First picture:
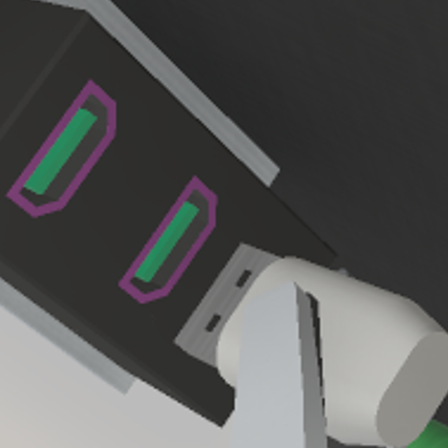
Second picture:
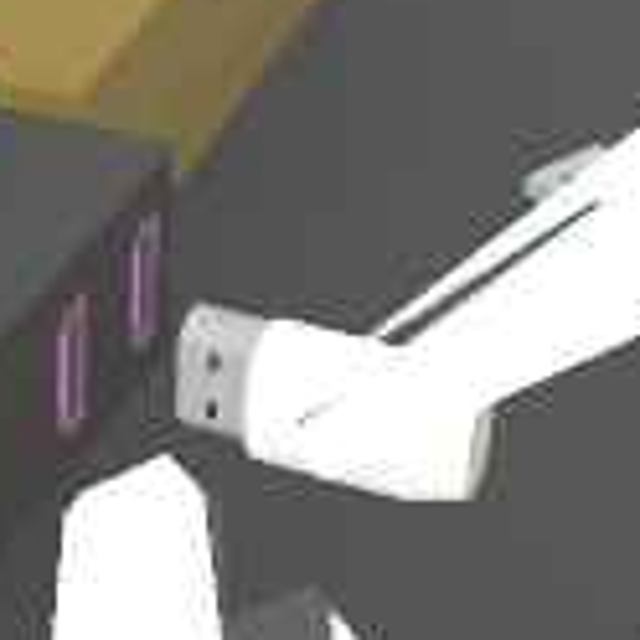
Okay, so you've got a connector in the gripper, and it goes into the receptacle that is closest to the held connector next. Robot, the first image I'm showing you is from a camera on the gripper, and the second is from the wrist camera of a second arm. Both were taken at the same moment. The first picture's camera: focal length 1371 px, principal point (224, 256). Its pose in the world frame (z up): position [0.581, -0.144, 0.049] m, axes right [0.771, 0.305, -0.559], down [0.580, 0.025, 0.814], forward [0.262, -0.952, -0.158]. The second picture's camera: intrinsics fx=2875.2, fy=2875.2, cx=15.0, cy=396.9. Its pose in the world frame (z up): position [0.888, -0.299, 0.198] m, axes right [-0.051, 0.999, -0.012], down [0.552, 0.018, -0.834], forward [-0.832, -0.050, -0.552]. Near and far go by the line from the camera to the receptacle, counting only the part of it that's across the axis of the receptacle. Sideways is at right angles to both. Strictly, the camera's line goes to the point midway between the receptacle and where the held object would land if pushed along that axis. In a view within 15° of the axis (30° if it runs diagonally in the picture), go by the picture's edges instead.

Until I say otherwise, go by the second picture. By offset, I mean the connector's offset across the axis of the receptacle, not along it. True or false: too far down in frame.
False
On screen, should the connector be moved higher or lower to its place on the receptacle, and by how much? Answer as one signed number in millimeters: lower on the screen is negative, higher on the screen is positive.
-3.4 mm
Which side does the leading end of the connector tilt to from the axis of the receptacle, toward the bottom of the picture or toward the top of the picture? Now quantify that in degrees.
up, 1°
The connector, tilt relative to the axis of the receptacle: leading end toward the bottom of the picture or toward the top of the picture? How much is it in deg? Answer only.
up, 1°
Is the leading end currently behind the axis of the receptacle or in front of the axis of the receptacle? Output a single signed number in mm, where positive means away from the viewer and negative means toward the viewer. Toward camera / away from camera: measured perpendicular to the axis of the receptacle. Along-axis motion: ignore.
-2.3
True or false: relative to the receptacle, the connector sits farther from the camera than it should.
False
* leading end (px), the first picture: (217, 301)
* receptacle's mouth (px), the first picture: (174, 245)
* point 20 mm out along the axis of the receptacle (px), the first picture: (271, 287)
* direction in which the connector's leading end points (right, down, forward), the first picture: [-0.59, -0.23, 0.77]
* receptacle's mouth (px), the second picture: (71, 370)
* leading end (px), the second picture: (184, 366)
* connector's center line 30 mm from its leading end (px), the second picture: (448, 436)
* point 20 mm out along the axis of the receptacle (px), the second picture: (238, 412)
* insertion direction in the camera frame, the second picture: [-0.90, -0.23, 0.37]
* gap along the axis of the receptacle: 13.5 mm
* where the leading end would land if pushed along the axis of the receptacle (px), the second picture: (71, 339)
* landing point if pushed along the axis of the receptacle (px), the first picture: (155, 271)
